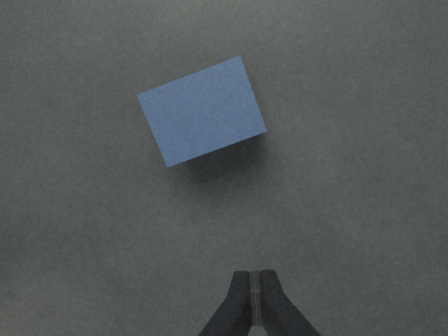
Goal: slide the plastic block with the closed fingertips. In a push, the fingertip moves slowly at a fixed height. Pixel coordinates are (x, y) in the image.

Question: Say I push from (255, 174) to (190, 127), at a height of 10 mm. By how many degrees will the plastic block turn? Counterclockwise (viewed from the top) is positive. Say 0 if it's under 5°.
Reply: -18
